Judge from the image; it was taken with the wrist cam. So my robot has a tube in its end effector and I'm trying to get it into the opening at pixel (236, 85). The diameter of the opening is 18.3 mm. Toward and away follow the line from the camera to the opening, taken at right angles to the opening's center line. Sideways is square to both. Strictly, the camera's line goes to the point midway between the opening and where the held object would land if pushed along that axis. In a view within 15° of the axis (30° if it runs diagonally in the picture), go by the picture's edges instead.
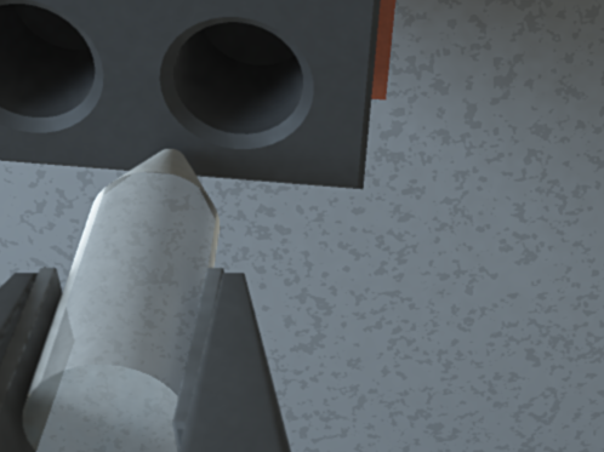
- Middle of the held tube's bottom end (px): (171, 161)
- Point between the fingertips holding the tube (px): (139, 303)
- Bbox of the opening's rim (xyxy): [171, 27, 302, 140]
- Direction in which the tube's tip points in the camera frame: [-0.06, -0.48, 0.87]
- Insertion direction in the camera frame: [0.00, -0.50, 0.87]
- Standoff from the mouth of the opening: 1.9 mm
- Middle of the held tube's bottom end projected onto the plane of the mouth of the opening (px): (173, 153)
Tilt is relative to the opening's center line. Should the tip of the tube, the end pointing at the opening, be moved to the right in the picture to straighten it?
Yes
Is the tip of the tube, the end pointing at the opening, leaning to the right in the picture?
No
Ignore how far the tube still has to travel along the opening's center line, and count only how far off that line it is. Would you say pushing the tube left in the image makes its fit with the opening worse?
Yes
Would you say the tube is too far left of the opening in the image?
Yes
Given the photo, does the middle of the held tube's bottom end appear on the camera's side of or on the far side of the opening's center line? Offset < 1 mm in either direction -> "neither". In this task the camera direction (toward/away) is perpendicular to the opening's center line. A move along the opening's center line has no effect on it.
Far side
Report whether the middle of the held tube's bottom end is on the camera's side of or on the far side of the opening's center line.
Far side
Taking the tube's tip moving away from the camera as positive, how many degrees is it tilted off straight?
2°
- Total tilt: 4 degrees
